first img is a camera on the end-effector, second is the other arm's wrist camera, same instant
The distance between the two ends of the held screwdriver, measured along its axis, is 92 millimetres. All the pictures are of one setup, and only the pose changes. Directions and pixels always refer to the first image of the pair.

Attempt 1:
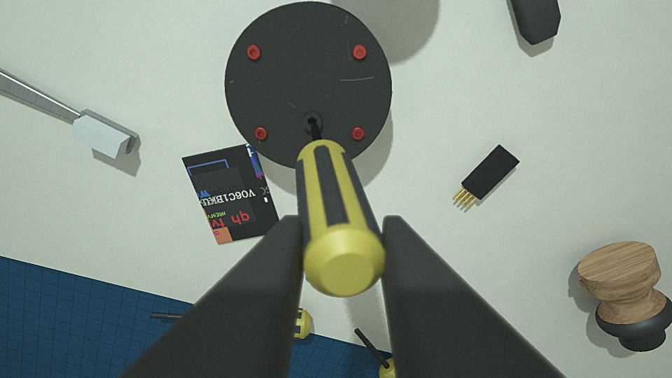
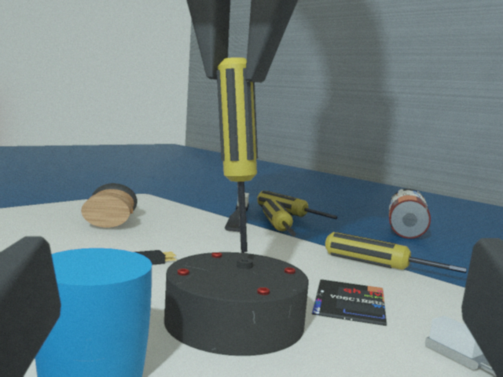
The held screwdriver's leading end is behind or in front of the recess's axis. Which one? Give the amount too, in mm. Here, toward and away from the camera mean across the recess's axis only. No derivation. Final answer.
0.7 mm behind
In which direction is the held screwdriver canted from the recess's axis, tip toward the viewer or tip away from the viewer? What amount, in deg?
2° away
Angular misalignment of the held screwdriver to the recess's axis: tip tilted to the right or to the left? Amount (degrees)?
7° left
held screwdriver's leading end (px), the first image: (314, 127)
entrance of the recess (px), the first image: (312, 122)

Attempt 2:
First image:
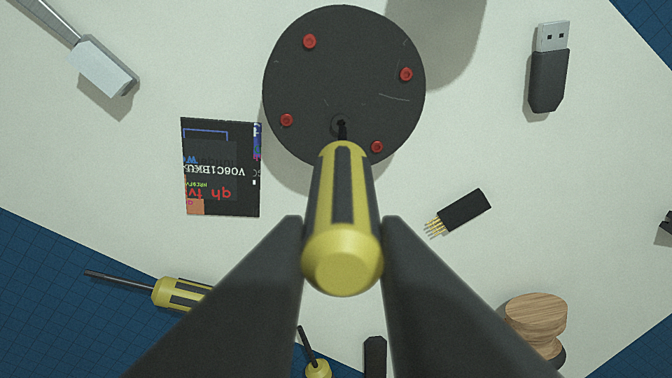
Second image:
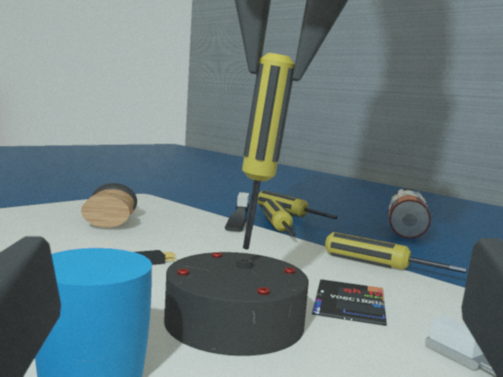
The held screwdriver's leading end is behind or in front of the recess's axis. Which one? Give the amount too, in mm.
0.0 mm
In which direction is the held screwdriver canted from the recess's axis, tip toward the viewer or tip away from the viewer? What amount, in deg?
3° away
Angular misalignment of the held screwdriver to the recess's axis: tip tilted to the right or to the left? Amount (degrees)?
5° right
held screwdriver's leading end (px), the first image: (342, 128)
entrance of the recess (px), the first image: (340, 124)

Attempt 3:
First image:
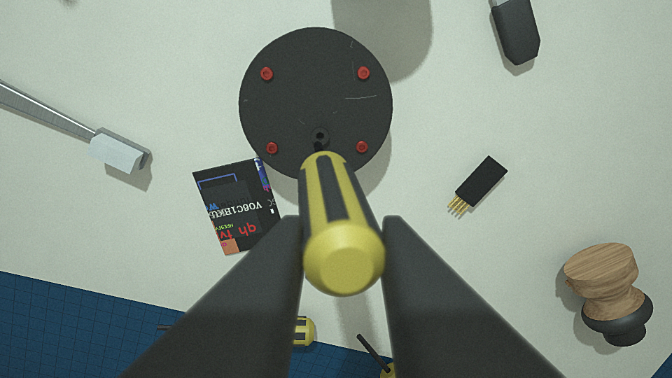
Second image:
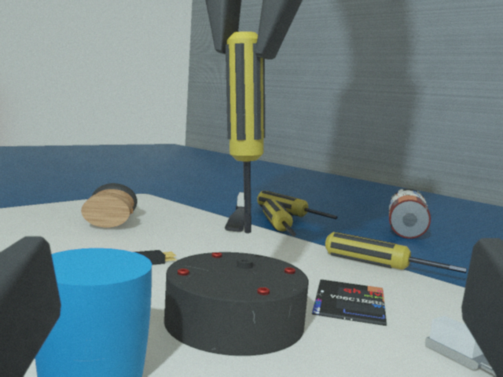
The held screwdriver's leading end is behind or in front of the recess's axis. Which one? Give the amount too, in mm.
0.8 mm in front
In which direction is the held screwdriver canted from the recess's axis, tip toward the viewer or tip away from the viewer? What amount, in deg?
3° away
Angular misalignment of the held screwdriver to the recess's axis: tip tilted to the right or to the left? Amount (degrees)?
4° left
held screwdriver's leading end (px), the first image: (317, 144)
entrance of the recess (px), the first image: (320, 136)
